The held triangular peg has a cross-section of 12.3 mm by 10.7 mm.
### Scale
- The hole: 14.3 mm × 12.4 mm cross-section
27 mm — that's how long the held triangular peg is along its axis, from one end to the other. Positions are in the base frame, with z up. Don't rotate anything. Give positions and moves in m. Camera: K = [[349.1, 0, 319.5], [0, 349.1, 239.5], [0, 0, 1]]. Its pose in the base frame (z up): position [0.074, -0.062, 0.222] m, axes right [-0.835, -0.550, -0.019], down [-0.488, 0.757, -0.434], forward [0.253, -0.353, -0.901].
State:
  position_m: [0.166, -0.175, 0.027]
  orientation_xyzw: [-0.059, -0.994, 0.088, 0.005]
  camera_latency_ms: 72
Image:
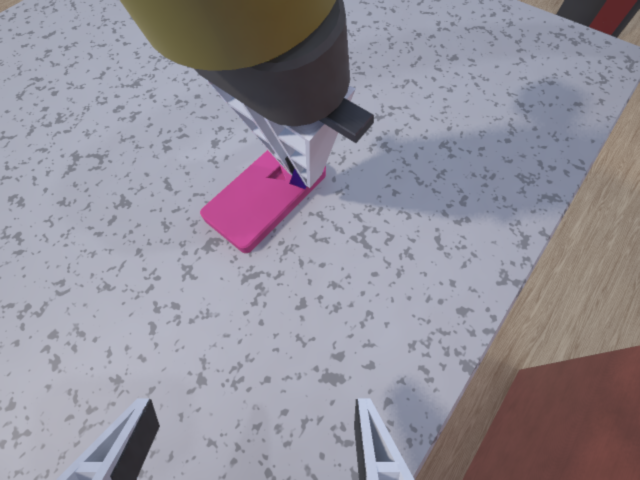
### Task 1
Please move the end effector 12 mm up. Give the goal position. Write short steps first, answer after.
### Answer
Now at [0.166, -0.175, 0.027]
Move by [0.000, 0.000, 0.012]
x: 0.166 + 0.000 = 0.166
y: -0.175 + 0.000 = -0.175
z: 0.027 + 0.012 = 0.039
Answer: [0.166, -0.175, 0.039]
